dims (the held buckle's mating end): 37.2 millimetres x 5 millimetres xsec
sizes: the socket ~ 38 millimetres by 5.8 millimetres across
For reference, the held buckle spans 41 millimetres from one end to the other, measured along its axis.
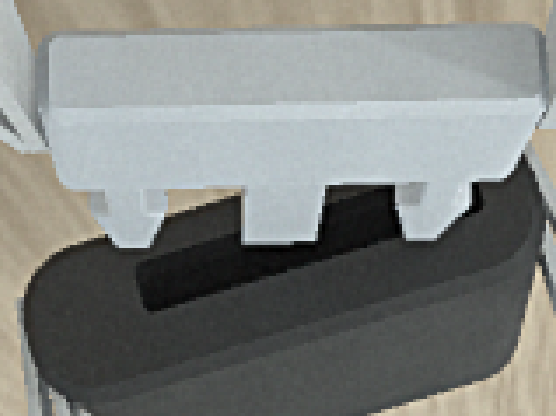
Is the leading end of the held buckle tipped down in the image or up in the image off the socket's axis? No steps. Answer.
Down

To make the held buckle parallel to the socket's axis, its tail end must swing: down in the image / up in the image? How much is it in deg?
Down, 3 deg

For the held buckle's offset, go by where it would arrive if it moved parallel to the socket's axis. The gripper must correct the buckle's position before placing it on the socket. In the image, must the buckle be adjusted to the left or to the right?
To the right

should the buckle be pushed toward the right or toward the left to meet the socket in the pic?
toward the right
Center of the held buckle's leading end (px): [277, 220]

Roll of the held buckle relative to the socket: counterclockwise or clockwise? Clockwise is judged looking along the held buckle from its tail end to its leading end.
Clockwise

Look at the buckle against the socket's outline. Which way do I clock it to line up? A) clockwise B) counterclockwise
B
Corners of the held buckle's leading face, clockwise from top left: [114, 201], [436, 193], [439, 239], [115, 248]

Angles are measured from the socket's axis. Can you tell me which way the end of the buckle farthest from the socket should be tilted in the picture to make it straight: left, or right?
Left

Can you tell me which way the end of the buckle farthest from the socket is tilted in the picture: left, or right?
Right

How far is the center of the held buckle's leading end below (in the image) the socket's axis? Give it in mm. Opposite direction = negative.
-0.4
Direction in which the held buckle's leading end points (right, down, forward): [-0.07, 0.22, 0.97]
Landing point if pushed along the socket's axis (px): [282, 233]
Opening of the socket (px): [308, 237]
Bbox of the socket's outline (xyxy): [131, 160, 486, 315]
